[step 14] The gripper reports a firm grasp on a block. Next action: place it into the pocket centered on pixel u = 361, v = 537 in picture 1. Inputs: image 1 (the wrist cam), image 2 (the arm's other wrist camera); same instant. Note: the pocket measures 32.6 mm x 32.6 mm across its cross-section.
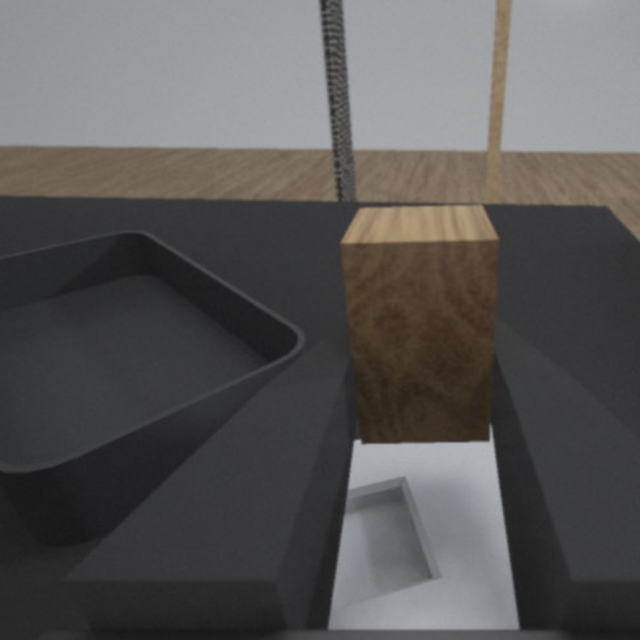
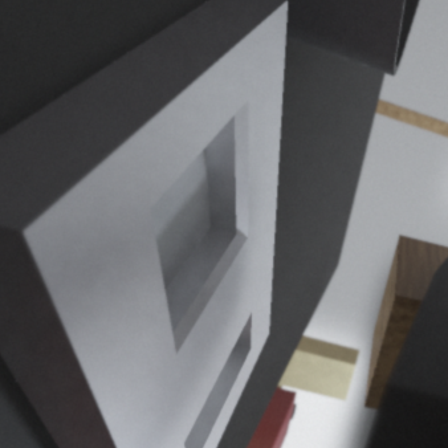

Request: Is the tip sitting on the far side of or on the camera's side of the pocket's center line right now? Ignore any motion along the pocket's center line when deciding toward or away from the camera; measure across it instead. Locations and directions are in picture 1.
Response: far side
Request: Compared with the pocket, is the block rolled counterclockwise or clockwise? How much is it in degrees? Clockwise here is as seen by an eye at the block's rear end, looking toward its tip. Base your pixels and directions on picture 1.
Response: clockwise, 17°
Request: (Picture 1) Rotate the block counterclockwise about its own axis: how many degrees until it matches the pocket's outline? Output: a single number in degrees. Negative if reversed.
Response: 17
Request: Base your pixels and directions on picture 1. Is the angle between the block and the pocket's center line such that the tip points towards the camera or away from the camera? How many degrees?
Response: towards, 4°
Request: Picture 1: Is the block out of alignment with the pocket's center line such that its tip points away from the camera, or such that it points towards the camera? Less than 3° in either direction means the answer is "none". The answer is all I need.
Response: towards
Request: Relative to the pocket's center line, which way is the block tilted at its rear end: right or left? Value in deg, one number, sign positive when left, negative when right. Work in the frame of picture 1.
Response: 1
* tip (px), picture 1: (425, 405)
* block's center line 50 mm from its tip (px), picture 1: (420, 227)
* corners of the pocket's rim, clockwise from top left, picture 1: (298, 506), (401, 481), (432, 572), (309, 609)
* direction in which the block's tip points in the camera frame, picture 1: [0.02, 0.90, 0.43]
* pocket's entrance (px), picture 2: (212, 226)
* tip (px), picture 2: (382, 316)
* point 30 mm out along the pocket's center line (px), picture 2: (363, 270)
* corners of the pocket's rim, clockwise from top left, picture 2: (244, 112), (245, 236), (180, 340), (159, 211)
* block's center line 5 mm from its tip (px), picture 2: (402, 320)
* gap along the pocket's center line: 37.0 mm
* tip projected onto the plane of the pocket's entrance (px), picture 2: (231, 275)
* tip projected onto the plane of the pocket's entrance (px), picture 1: (425, 497)
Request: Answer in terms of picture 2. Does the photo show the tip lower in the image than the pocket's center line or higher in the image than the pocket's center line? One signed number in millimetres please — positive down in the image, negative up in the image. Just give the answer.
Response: 8.8
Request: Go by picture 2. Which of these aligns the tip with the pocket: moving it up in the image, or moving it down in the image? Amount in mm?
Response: up, 8.8 mm
